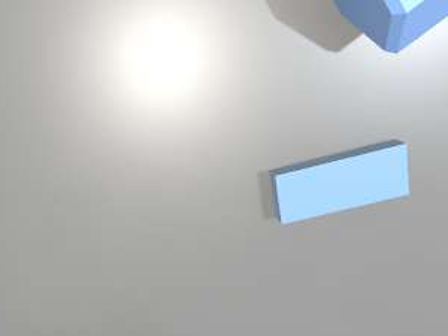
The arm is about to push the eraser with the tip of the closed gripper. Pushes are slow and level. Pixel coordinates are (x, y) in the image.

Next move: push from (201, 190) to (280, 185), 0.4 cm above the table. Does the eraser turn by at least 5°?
No
